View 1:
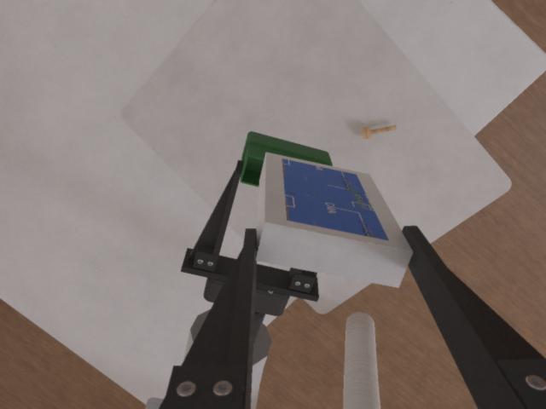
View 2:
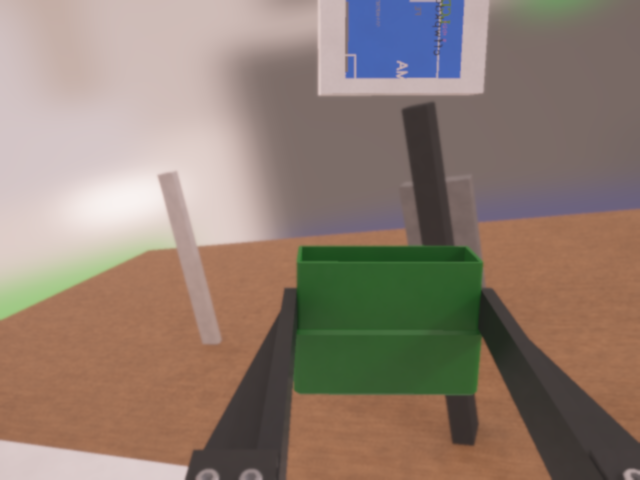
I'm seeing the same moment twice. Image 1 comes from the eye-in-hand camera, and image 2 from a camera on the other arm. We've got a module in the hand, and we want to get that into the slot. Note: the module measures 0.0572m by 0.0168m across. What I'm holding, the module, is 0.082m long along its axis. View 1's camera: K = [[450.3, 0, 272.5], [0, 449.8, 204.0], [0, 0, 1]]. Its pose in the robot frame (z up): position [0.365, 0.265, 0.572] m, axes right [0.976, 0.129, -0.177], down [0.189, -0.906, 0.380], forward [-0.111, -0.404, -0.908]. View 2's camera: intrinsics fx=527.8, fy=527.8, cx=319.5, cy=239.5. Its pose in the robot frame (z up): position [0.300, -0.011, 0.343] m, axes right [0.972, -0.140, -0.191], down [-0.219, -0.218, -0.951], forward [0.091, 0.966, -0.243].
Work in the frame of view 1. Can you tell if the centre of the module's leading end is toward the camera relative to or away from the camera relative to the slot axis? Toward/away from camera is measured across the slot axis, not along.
Toward
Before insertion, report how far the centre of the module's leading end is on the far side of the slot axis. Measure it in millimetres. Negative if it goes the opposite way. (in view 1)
-21.9
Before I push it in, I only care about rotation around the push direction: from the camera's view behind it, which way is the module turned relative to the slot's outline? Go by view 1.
Counterclockwise
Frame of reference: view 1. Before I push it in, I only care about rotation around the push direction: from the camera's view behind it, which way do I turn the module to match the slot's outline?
Clockwise
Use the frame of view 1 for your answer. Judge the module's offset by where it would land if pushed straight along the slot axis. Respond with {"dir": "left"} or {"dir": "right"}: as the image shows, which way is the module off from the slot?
{"dir": "right"}
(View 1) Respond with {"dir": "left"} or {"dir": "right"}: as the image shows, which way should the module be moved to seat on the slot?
{"dir": "left"}
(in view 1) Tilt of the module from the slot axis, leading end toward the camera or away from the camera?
Away
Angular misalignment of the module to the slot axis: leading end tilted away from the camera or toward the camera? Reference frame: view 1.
Away
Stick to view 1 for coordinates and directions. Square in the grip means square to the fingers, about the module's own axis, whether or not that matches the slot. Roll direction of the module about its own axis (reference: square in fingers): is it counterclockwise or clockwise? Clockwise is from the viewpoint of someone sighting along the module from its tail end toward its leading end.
Clockwise
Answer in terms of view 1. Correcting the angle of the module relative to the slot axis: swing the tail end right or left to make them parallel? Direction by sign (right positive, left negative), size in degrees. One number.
0
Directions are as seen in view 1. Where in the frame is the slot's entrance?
[287, 179]
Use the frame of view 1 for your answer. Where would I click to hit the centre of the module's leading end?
[314, 177]
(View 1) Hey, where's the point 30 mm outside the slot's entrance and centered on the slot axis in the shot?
[289, 199]
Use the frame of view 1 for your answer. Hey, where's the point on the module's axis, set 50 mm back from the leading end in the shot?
[324, 218]
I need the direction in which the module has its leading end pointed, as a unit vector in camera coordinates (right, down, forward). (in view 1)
[-0.01, -0.42, 0.91]
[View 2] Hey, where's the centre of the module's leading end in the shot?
[397, 94]
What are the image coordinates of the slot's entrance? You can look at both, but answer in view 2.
[386, 253]
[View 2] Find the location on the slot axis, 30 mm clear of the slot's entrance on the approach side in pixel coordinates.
[389, 166]
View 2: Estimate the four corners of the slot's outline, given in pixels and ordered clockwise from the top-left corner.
[302, 246], [465, 246], [479, 261], [300, 261]
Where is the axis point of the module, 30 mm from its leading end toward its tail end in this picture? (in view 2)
[400, 5]
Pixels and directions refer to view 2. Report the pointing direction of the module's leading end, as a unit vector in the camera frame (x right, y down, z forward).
[0.00, 0.97, 0.23]
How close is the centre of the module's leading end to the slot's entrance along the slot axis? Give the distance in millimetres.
52.8 mm
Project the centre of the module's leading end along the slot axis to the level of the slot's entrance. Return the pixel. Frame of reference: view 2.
[392, 234]
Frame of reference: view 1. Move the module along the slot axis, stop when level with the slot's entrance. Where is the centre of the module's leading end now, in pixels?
[307, 145]
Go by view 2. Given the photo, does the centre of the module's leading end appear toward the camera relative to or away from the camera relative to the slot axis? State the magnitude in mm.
Away, 27.1 mm
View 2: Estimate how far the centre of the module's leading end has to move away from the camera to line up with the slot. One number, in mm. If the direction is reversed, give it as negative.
-27.1
